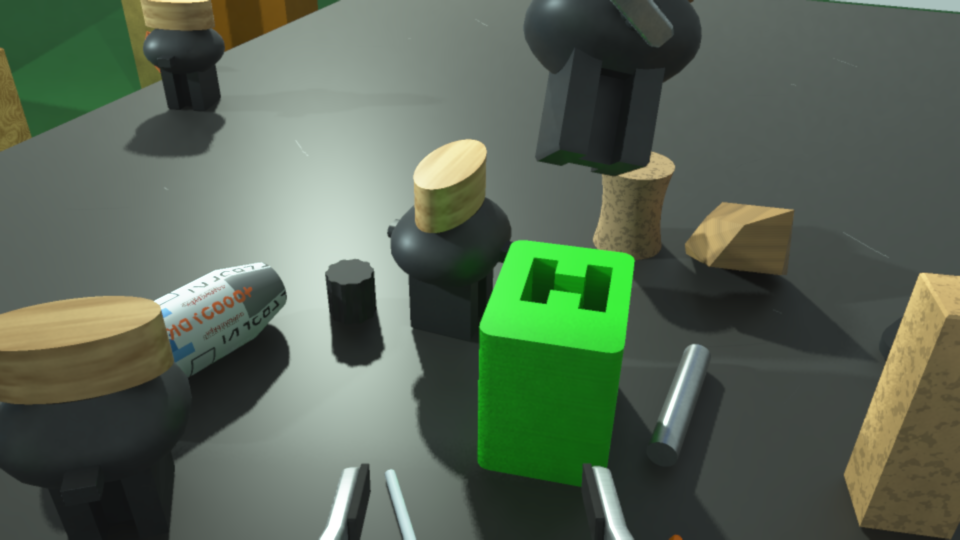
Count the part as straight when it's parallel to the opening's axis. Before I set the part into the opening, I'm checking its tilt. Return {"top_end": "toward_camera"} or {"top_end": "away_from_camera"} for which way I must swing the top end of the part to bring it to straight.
{"top_end": "toward_camera"}
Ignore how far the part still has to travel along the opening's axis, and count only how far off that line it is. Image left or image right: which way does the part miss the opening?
Image right
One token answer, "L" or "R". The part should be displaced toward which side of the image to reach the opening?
L
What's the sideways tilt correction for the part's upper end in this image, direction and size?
Left, 4.1°
